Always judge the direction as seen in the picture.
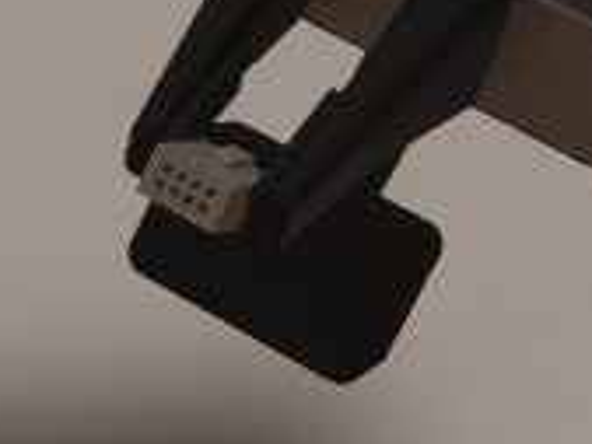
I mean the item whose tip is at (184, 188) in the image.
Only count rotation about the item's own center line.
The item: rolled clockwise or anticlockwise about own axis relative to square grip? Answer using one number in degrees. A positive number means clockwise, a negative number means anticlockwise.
0
